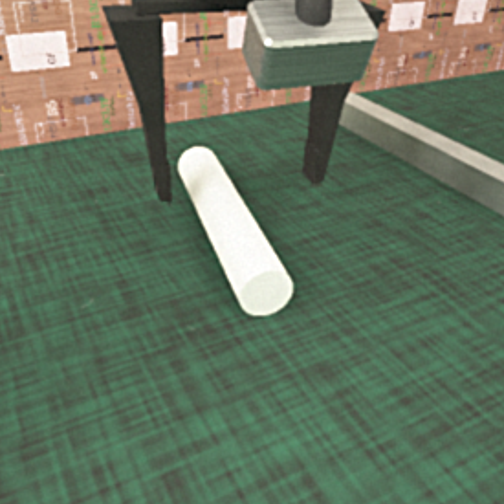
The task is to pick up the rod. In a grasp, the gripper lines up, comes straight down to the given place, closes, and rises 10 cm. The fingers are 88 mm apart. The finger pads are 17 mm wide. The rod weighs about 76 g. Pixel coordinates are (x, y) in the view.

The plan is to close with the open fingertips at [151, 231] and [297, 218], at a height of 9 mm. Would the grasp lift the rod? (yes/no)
yes
